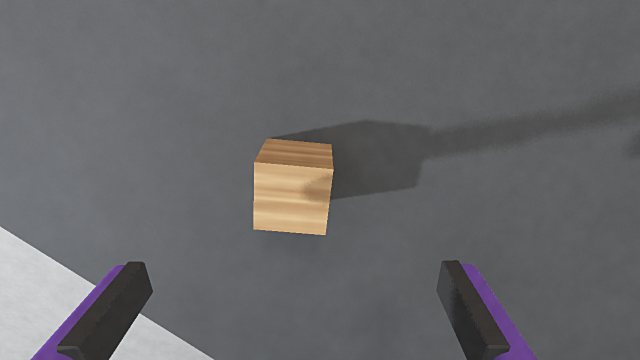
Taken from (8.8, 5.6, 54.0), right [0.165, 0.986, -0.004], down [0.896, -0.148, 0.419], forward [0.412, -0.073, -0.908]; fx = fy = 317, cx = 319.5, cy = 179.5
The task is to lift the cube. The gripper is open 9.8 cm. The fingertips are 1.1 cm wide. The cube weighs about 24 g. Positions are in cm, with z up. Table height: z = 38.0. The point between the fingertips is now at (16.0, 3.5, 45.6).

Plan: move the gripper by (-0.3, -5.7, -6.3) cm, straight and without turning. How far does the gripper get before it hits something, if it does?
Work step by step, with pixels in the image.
Path of the gripper's tip: (293, 276) to (196, 202)
Height above the table: 7.6 cm to 1.3 cm
After 5.7 cm, a finger hits the cube at (326, 208).
Answer: About 5.7 cm

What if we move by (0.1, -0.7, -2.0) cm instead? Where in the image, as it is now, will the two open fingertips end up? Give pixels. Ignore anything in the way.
(159, 247) and (405, 246)

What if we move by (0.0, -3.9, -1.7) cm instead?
(78, 259) and (324, 258)
